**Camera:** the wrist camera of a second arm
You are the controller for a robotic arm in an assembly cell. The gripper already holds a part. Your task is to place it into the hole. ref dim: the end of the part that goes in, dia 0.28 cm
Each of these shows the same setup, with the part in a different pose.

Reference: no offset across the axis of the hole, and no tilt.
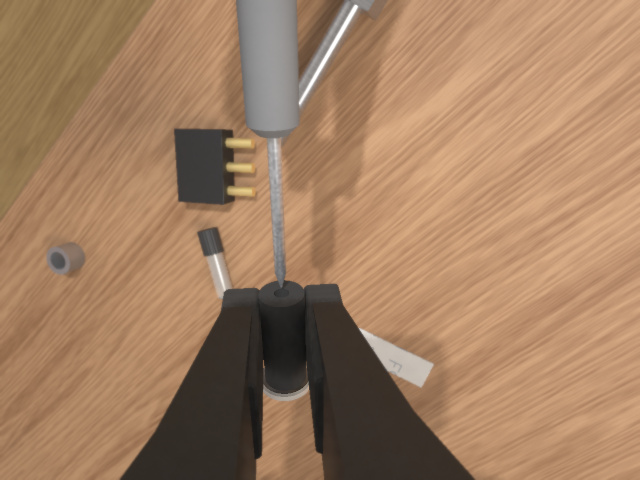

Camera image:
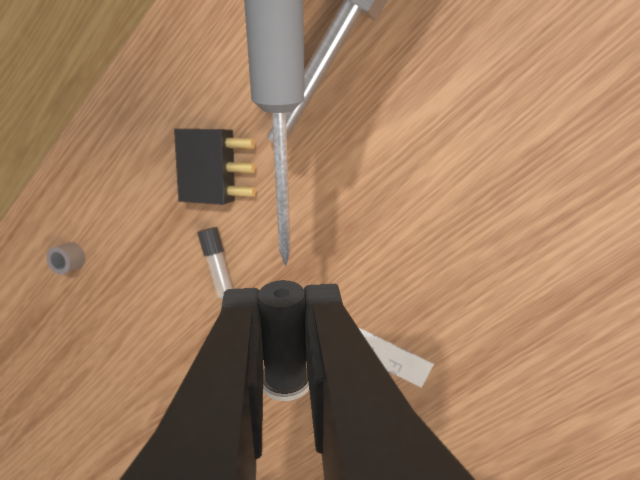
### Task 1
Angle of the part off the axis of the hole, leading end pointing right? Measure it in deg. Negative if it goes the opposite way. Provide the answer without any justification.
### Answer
0
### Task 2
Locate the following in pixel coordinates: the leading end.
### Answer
[285, 265]
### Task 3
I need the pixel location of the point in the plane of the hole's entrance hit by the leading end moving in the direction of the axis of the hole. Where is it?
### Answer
[286, 285]

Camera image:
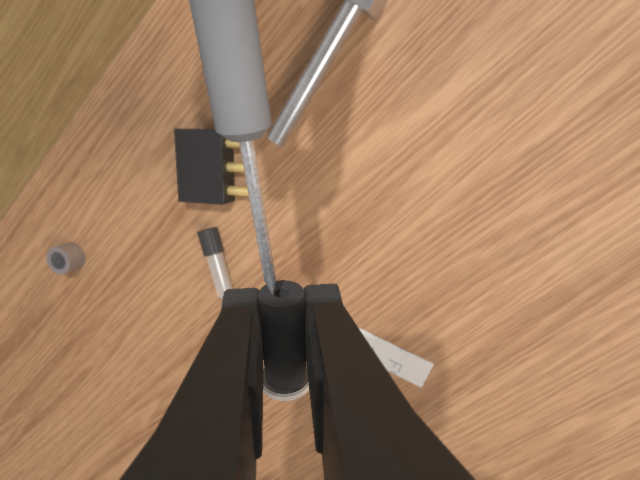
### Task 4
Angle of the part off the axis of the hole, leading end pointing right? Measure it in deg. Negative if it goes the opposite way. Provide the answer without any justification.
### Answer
5
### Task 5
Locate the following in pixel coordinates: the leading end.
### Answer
[272, 293]
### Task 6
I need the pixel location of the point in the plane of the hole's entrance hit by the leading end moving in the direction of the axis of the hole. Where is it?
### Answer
[273, 302]

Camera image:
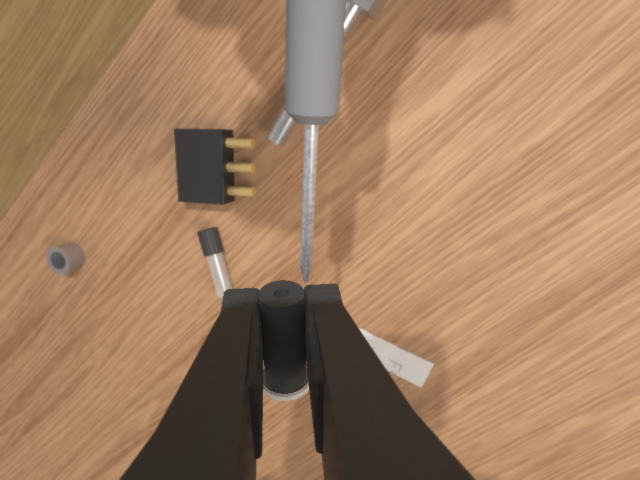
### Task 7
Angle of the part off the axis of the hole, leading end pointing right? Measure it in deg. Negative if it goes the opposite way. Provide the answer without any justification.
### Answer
-3
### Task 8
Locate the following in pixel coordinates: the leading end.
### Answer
[305, 283]
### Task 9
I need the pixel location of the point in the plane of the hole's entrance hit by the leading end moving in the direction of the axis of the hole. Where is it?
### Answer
[305, 297]

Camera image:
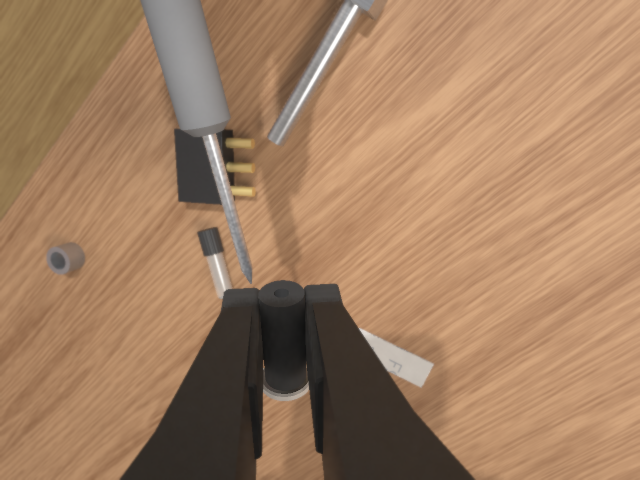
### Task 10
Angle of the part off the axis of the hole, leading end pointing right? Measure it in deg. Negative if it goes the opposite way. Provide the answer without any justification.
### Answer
9
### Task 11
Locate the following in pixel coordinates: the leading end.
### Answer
[251, 283]
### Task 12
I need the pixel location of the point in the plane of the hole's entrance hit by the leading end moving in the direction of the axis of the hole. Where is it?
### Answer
[251, 288]

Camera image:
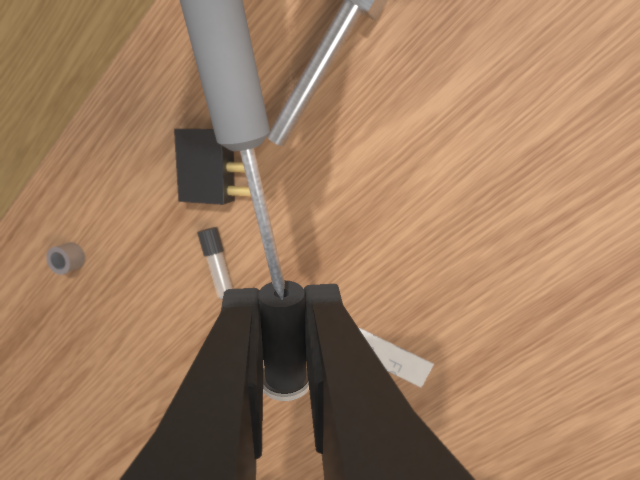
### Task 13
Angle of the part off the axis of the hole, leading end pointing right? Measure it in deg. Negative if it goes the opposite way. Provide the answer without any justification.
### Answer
9
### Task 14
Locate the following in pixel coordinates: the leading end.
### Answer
[282, 299]
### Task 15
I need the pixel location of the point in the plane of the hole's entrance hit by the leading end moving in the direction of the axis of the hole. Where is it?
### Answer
[282, 300]

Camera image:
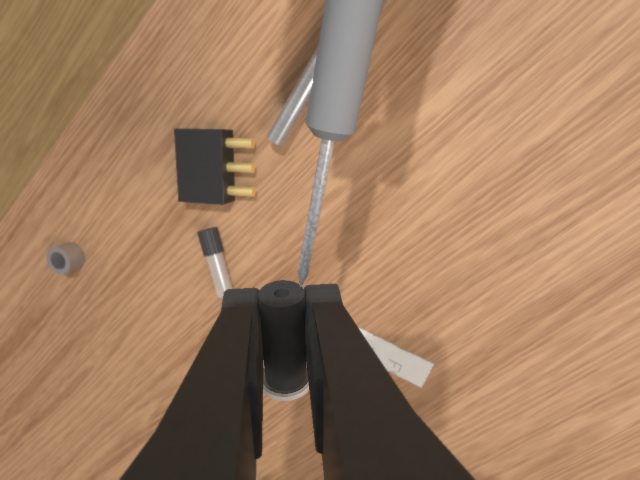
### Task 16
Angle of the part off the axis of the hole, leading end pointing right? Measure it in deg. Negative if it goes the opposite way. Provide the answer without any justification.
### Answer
-11
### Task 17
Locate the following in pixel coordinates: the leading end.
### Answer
[300, 286]
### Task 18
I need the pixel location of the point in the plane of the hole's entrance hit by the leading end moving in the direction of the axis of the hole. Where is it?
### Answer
[300, 287]

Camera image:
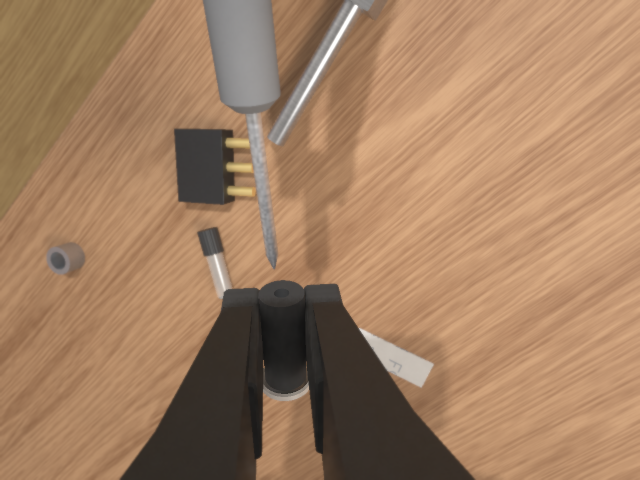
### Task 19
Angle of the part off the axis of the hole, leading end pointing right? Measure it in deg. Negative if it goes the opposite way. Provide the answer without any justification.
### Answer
3
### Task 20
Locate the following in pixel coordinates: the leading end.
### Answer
[274, 269]
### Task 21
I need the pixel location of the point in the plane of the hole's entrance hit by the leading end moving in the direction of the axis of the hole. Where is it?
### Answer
[276, 300]
